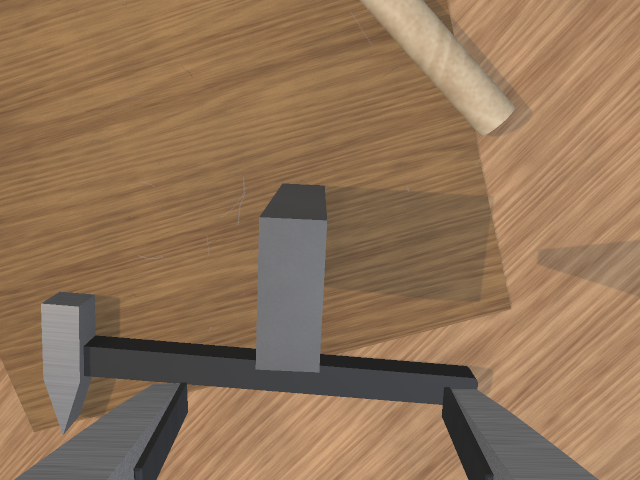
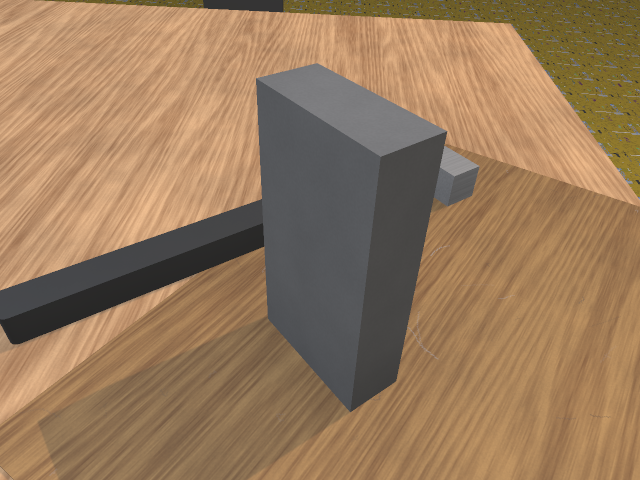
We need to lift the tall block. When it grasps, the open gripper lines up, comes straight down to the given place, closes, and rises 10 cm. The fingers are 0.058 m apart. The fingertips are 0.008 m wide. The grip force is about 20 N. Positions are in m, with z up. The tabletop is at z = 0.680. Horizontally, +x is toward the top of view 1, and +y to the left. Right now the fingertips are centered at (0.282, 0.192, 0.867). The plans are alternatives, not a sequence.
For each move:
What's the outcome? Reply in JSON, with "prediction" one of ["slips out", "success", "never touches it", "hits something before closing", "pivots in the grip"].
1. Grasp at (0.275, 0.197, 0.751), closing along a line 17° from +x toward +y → {"prediction": "hits something before closing"}
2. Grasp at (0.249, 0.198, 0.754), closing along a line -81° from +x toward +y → {"prediction": "success"}
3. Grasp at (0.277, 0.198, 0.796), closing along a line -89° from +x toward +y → {"prediction": "never touches it"}
